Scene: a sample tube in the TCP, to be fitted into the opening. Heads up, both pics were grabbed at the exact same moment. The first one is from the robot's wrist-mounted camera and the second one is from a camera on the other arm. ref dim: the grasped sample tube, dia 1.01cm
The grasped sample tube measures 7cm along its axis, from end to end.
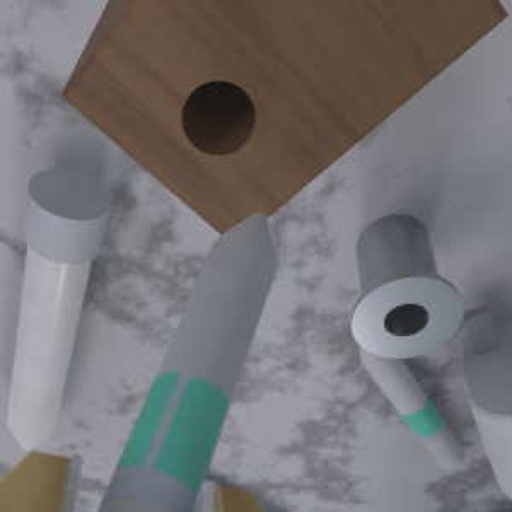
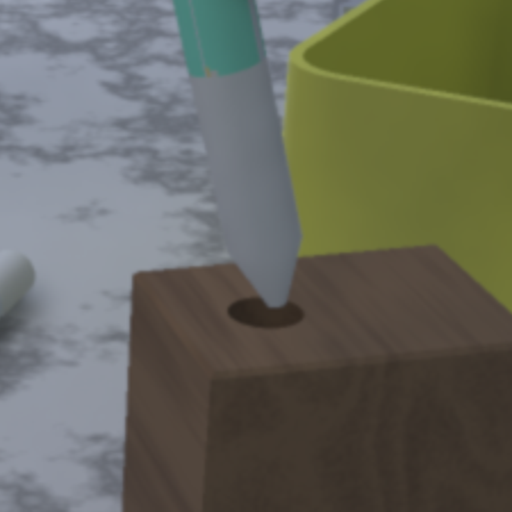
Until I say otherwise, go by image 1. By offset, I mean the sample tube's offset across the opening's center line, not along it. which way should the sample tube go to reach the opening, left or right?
left
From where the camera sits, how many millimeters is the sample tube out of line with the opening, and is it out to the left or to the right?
7.3 mm, to the right
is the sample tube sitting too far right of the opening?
yes
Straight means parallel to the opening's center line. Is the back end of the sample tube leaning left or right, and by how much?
Left, 13°
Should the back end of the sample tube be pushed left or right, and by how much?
Right, 13°
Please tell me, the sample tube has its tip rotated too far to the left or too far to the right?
Too far to the right.
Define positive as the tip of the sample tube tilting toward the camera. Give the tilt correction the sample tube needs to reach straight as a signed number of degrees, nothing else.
-8
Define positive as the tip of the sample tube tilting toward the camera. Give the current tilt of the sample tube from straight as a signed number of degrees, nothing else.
8
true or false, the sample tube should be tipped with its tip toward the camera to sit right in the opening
false
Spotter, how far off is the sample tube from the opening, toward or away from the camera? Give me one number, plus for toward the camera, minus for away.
-11.4 mm
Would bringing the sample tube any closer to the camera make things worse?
No
